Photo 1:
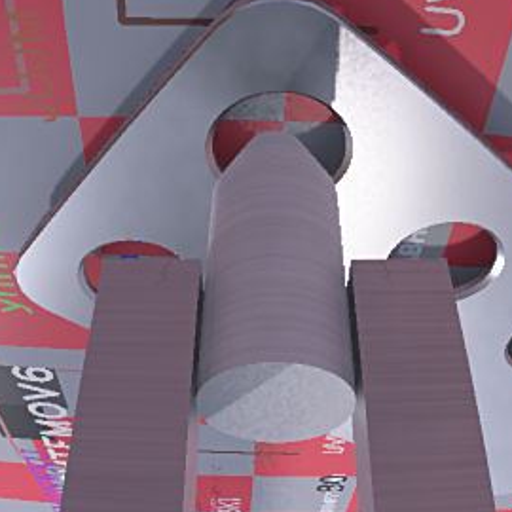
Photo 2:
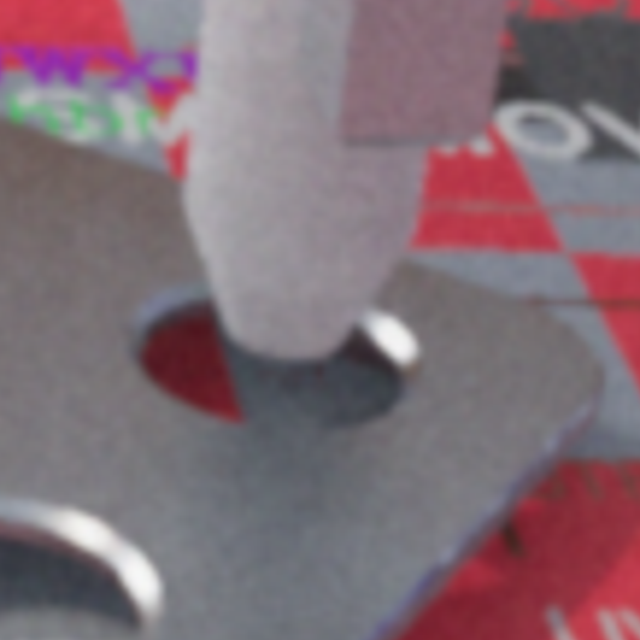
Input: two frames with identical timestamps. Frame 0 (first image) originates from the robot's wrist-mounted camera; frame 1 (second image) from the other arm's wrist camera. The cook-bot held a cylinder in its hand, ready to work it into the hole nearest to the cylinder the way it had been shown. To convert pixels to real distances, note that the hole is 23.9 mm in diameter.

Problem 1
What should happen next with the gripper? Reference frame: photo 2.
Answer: It's lined up and straight, so push it straight in.
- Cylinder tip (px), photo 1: (274, 153)
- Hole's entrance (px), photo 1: (279, 152)
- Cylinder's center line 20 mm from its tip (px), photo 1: (275, 236)
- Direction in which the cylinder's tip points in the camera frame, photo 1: [0.01, -0.75, 0.66]
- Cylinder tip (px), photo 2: (284, 329)
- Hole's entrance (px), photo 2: (272, 351)
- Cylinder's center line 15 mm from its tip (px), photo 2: (303, 180)
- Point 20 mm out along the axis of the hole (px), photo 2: (298, 151)
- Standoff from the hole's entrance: 2 mm
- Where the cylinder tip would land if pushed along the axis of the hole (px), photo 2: (282, 346)
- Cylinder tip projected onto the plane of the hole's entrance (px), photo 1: (274, 147)

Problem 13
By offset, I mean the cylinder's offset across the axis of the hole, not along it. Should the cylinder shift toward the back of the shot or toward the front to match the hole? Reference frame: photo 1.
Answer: Toward the back

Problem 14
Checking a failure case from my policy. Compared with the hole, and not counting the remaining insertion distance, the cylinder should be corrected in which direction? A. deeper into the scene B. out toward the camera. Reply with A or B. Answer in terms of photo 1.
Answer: A

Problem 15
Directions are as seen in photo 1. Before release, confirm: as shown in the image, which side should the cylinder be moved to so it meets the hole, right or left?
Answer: Right

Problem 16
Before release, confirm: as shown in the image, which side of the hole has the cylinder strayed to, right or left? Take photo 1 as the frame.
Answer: Left
